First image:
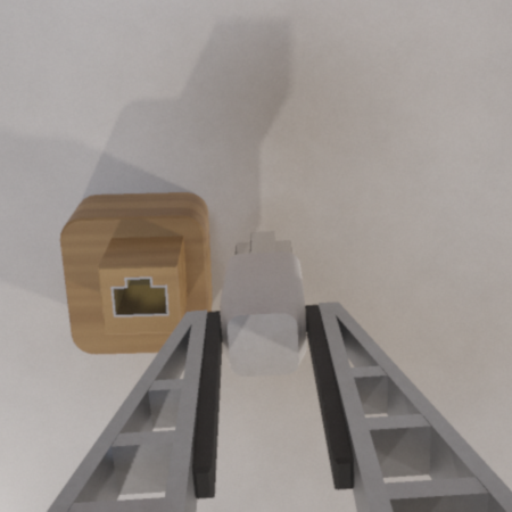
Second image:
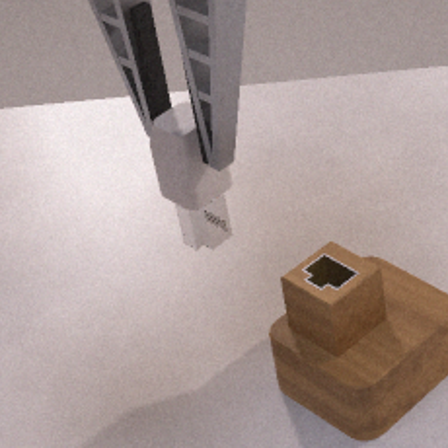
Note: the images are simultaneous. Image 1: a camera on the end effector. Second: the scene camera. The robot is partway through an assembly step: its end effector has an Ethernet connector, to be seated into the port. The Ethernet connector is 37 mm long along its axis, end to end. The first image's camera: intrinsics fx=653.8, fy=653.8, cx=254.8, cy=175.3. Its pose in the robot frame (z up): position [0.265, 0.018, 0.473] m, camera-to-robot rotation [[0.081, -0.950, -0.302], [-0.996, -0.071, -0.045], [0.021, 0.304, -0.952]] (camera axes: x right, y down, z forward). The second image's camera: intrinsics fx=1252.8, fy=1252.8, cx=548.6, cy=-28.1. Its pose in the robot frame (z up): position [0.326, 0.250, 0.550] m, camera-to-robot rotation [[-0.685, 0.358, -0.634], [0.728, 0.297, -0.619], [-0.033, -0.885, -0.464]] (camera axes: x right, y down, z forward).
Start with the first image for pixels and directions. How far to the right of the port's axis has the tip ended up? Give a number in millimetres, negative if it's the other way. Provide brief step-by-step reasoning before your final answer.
Tip at (264, 255), port at (140, 301)
Gap along the axis ≈ 7.9 mm
Pushed straight in, it lands at (263, 240)
Its miss has a component of 114.0 px right
Scale that way ≈ 4.38 px/mm
Offset = 114.0 / 4.38 = 26.0 mm
Final answer: 26.0
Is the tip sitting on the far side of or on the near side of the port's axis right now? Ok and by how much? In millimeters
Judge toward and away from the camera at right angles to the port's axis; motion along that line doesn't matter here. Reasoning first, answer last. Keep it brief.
The first image: tip at (264, 255), port at (140, 301)
The second image: tip at (207, 234), port at (330, 271)
Let g be the gap along the axis, d the offset away from the first image's camera, and s the offset to the right in the first image
s ≈ 26.0 mm
In the first image it looks -16.1 mm out along the axis: 0.5 g + 0.86 d - 0.15 s = -16.1
In the second image it looks 14.8 mm out along the axis: 0.77 g + 0.31 d + 0.56 s = 14.8
Solving: g = 7.9 mm, d = -18.8 mm
Final answer: Near side, 18.8 mm
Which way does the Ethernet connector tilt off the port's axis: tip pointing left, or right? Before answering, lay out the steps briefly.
Tip at (264, 255)
30 mm back along its center line: (263, 324)
If it were straight, that would be at (270, 329)
The difference has a component of 7.5 px left
At about 5.85 px/mm, that's 7.5 / 5.85 = 1.3 mm
Its rear end leans asin(1.3 / 30) = 2° that way, so its tip points right
Final answer: Right
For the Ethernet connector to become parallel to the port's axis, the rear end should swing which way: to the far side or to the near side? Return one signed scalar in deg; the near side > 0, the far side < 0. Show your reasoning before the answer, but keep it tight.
Tip at (264, 255)
30 mm back along its center line: (263, 324)
If it were straight, that would be at (270, 329)
The difference has a component of 4.1 px to the near side
At about 5.22 px/mm, that's 4.1 / 5.22 = 0.8 mm
Its rear end leans asin(0.8 / 30) = 2° that way, so its tip points to the far side
Final answer: -2
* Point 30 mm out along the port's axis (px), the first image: (116, 378)
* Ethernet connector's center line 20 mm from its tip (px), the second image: (194, 173)
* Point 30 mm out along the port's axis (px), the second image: (316, 175)
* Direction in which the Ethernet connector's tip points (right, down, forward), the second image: [0.02, 0.86, 0.51]
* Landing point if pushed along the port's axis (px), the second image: (212, 258)
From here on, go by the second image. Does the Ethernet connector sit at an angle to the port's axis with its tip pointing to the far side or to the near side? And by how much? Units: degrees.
Far side, 3°
